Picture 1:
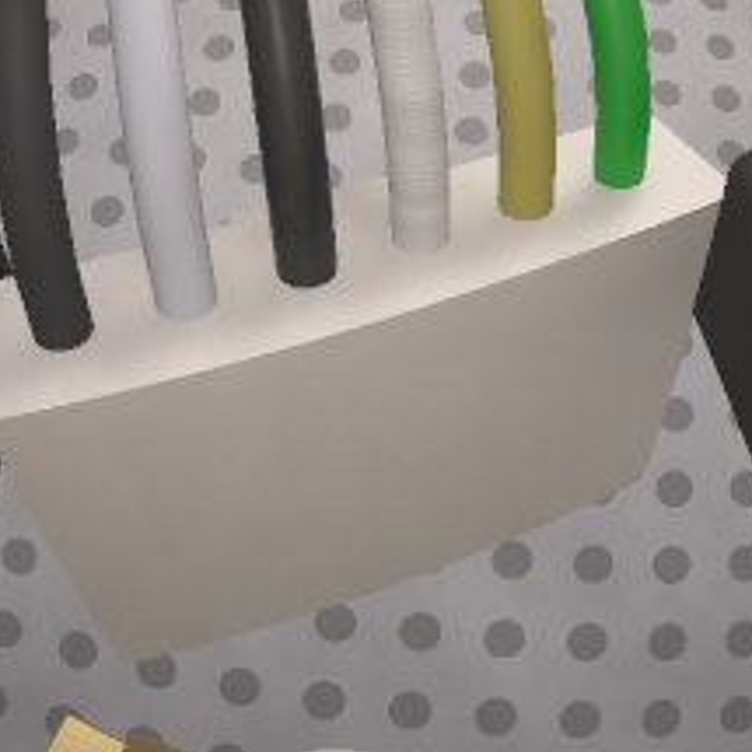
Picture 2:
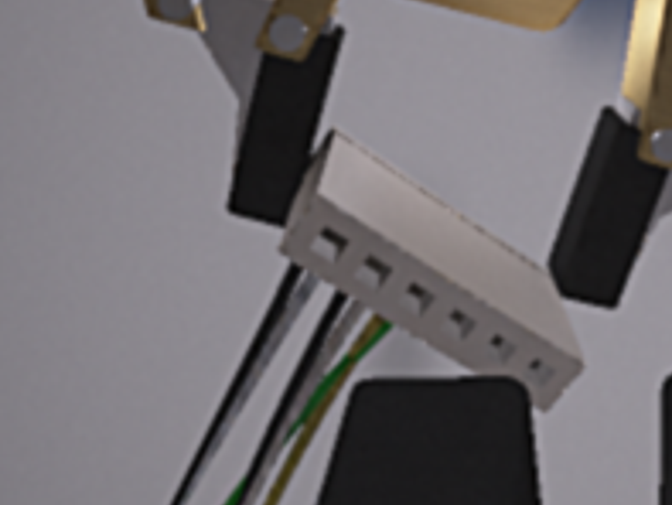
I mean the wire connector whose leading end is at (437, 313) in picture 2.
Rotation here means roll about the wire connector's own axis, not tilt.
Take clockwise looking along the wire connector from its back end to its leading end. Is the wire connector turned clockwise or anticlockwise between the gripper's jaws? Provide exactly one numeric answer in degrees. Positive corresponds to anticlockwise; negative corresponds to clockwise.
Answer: 20
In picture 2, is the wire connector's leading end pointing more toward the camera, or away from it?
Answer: toward
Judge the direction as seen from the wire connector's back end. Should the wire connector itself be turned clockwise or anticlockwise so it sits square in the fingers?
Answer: clockwise
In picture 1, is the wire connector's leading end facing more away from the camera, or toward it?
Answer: away
